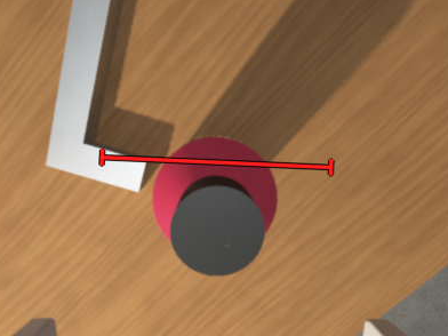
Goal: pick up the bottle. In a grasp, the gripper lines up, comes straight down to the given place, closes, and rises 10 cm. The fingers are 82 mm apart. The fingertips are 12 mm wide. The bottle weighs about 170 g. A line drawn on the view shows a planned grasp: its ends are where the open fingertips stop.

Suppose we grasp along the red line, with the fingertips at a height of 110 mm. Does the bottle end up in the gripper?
No
